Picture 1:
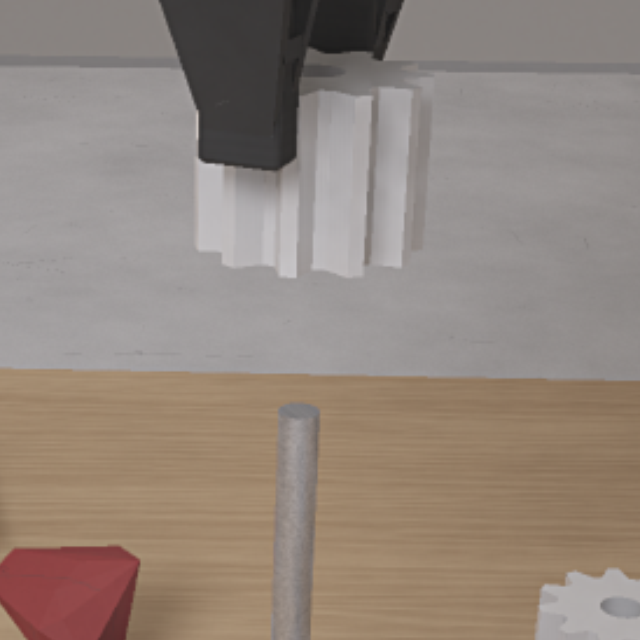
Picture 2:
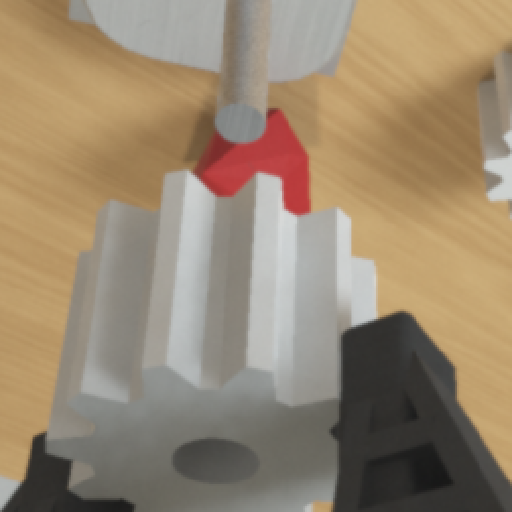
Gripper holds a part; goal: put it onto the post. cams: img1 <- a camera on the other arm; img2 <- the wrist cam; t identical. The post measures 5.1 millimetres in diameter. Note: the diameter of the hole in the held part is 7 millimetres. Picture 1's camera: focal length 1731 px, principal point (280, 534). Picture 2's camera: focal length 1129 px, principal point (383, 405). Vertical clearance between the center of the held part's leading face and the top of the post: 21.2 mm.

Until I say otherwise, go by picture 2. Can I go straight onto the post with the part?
Yes. It's lined up and straight, so slide it straight on.
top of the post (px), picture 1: (299, 411)
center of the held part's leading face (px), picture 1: (308, 243)
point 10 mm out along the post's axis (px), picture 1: (302, 332)
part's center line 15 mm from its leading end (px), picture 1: (313, 112)
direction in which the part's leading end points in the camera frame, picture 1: [-0.03, 0.90, 0.44]
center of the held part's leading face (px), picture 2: (229, 277)
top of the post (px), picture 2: (240, 123)
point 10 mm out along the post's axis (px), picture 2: (235, 194)
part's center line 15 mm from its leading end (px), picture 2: (219, 414)
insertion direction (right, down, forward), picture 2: [-0.02, -0.82, 0.57]
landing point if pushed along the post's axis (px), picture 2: (240, 119)
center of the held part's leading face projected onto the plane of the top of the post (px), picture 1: (302, 412)
